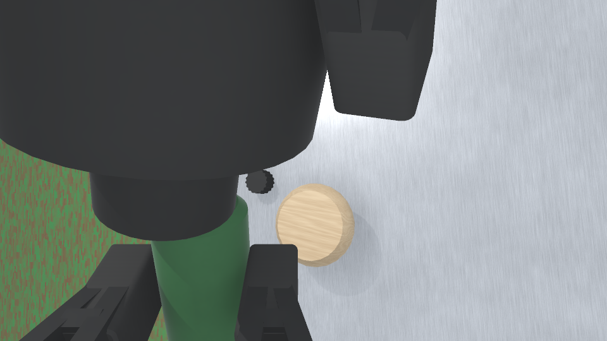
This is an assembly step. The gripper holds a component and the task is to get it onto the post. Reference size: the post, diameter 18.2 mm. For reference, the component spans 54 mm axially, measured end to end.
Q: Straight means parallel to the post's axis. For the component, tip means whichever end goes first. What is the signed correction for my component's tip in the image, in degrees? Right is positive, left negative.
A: 8°

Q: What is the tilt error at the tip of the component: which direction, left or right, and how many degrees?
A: Left, 8°

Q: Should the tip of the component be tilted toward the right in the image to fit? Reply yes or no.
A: yes

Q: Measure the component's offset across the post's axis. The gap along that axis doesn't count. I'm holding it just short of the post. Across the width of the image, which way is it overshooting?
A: To the left.

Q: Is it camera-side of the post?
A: Yes.

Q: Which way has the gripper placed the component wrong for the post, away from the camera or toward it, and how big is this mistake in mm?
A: Toward the camera, 2.6 mm.

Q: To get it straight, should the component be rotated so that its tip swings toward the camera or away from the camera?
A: Toward the camera

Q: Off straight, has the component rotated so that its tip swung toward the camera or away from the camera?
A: Away from the camera
